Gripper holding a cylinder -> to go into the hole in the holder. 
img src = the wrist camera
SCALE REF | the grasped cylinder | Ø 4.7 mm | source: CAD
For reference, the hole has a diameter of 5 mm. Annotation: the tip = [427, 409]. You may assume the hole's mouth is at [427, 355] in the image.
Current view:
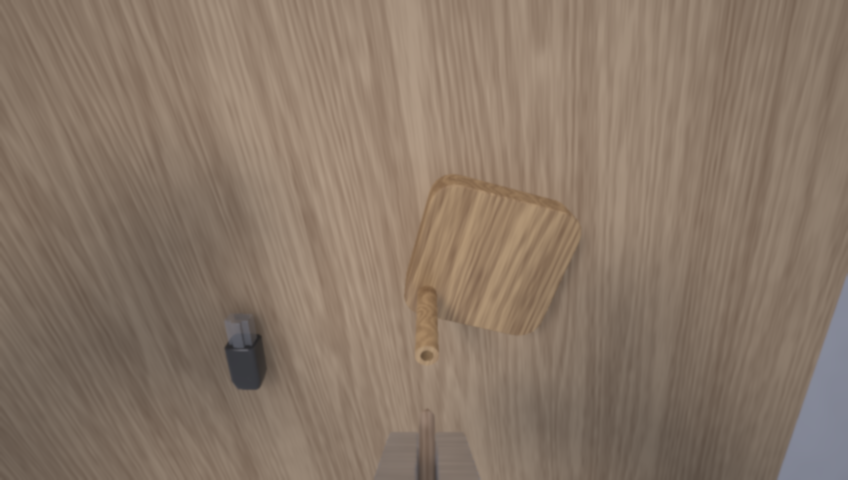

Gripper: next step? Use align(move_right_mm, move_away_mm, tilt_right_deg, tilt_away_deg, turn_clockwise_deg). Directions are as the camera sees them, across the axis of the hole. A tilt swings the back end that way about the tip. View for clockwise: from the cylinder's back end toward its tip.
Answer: align(0.0, -0.1, 0, 0, 0)
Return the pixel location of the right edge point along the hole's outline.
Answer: [433, 355]
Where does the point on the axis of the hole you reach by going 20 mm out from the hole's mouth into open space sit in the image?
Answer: [427, 397]
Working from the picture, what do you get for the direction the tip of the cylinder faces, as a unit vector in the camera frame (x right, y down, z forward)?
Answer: [0.00, -0.42, 0.91]
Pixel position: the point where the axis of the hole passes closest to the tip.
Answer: [426, 409]
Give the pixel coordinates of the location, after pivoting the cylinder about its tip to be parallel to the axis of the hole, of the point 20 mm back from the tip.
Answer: [427, 468]
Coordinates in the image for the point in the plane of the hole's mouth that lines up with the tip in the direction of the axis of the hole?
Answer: [427, 356]
